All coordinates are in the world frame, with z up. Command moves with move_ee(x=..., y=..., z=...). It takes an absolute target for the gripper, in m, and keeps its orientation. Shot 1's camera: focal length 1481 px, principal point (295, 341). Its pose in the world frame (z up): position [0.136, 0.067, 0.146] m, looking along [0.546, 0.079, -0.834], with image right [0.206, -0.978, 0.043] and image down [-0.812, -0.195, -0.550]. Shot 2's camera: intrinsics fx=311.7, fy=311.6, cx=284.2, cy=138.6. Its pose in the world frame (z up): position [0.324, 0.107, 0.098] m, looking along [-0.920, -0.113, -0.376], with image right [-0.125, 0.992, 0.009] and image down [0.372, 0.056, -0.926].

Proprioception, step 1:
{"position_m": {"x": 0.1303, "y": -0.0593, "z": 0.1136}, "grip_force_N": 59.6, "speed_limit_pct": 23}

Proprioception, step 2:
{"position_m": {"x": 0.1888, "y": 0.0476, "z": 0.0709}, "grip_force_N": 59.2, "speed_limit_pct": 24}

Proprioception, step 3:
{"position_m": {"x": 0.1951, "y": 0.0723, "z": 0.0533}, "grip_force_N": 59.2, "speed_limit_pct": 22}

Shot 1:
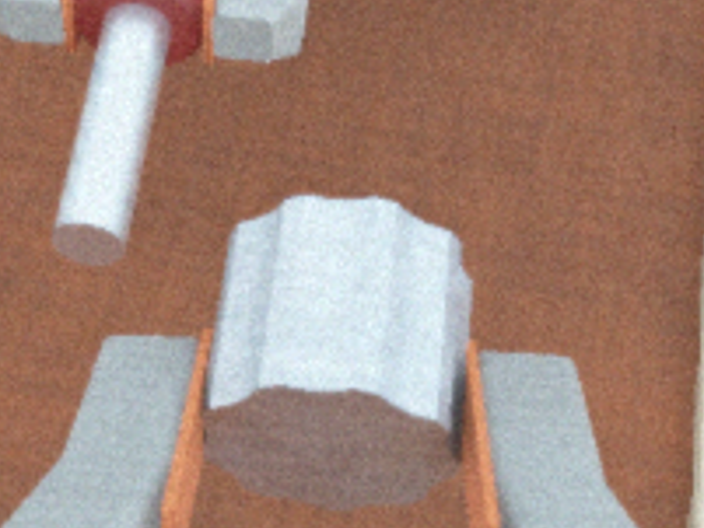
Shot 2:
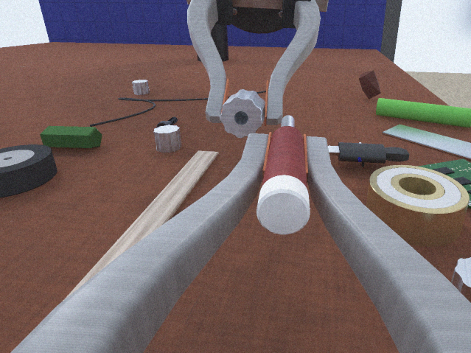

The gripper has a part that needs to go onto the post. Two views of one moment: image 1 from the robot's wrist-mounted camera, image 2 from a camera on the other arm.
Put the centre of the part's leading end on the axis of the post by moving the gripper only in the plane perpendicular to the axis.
move_ee(x=0.1932, y=0.0921, z=0.0521)
